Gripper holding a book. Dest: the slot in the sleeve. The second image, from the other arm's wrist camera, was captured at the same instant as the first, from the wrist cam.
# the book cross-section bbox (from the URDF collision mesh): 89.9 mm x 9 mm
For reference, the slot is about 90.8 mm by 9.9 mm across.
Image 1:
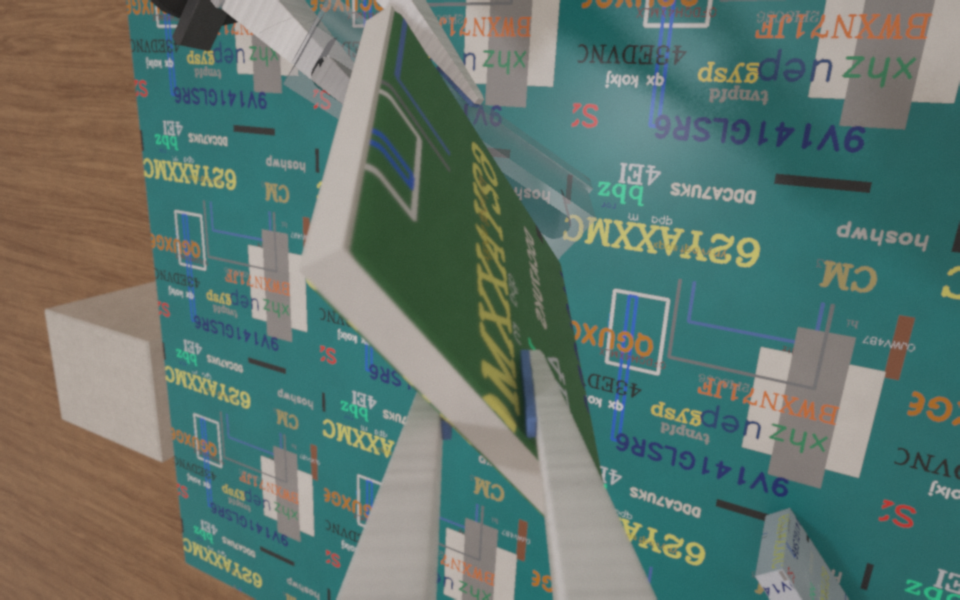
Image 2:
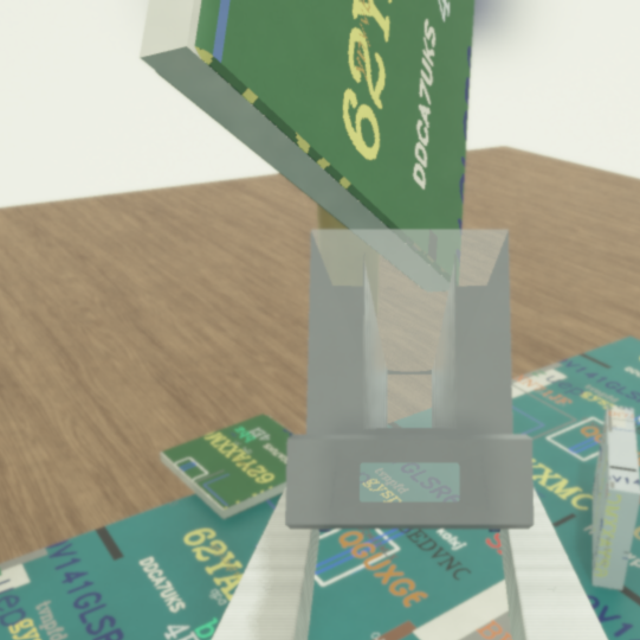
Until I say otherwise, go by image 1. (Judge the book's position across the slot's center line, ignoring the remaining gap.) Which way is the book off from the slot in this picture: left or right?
right
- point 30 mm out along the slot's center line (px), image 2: (409, 153)
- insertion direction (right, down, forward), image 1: [-0.02, -0.60, 0.80]
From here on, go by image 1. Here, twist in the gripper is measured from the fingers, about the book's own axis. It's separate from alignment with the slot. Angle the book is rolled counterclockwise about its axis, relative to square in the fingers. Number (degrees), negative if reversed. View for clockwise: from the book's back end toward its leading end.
28.1
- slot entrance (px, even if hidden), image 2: (409, 330)
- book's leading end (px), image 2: (346, 209)
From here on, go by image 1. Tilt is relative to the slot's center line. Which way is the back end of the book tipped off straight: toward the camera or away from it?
The back end is tipped away from the camera.
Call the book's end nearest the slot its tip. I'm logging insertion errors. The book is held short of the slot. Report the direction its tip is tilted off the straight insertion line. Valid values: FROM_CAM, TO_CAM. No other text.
TO_CAM
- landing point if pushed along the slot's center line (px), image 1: (477, 132)
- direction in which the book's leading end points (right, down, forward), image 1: [-0.03, -0.67, 0.74]
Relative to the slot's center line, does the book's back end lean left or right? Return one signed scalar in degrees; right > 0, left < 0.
0.8
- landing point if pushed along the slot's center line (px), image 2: (345, 333)
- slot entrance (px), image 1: (451, 156)
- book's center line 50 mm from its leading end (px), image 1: (485, 288)
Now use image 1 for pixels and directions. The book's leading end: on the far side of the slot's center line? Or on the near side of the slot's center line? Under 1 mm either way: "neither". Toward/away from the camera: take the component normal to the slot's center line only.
near side
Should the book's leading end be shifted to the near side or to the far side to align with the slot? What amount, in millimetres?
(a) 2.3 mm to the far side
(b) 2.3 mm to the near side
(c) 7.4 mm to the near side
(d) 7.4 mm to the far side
d
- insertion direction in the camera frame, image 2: [0.00, 0.99, -0.17]
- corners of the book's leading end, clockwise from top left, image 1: (367, 25), (395, 8), (561, 267), (539, 277)
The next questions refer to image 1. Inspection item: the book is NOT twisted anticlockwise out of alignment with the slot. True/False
True
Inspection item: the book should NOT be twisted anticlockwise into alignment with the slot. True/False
False
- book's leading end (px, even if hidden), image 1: (478, 164)
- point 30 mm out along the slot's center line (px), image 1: (449, 205)
